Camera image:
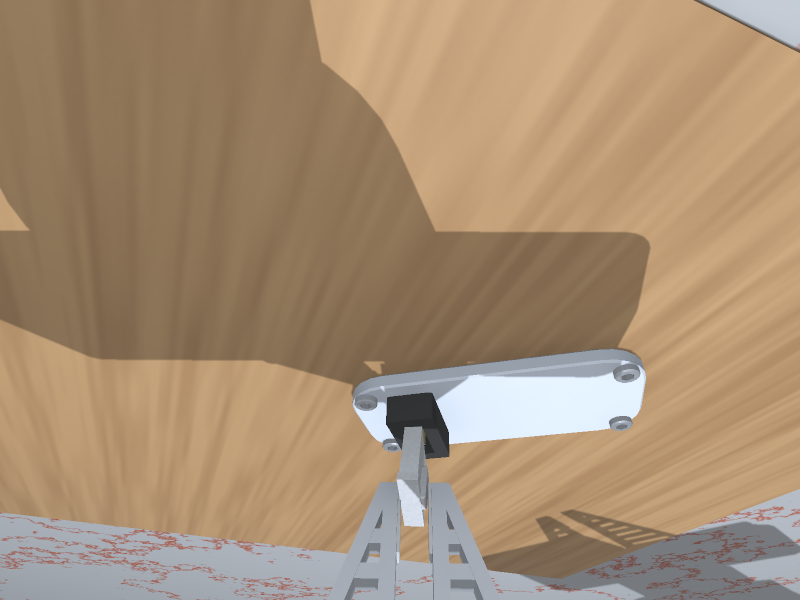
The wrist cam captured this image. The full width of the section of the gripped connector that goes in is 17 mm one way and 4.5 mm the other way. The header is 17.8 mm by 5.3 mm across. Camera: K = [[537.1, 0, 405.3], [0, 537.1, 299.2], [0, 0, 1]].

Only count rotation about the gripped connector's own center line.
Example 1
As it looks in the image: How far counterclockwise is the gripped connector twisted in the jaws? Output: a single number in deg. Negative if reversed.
5
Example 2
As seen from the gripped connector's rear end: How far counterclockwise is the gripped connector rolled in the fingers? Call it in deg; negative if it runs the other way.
5
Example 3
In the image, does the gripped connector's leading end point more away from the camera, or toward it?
away
